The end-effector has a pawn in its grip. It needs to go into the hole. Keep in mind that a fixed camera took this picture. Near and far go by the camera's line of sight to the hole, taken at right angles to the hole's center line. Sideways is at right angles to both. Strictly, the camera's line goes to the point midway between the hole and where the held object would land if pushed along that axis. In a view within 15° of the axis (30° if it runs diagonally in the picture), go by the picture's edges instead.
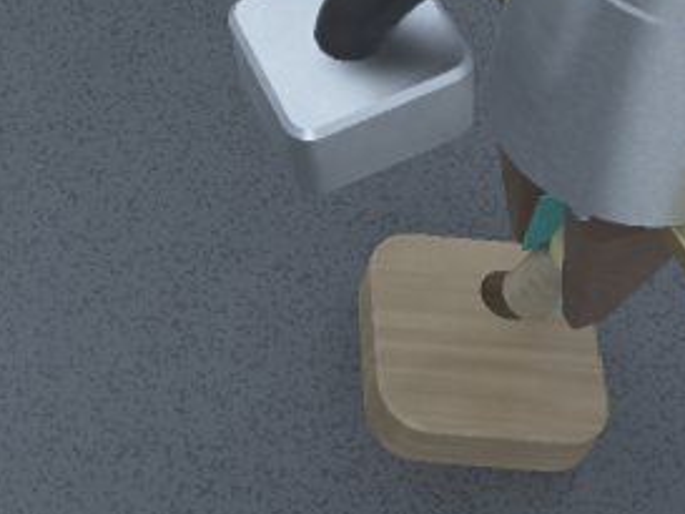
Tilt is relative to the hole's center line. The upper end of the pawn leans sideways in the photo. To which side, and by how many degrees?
Right, 9°
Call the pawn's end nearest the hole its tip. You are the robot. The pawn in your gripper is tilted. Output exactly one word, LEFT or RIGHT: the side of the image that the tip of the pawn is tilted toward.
LEFT
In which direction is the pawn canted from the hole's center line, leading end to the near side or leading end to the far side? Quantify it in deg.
6 degrees to the far side
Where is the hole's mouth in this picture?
[508, 294]
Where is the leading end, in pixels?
[528, 294]
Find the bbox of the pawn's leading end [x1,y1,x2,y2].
[503, 269, 553, 319]
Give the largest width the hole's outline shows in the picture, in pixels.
59
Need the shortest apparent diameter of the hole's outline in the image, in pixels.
46
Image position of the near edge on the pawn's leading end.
[517, 314]
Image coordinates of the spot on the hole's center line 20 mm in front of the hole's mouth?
[530, 252]
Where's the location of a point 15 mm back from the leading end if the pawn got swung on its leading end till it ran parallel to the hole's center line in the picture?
[545, 262]
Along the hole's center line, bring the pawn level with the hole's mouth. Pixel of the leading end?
[525, 299]
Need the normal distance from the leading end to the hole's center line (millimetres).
4.4
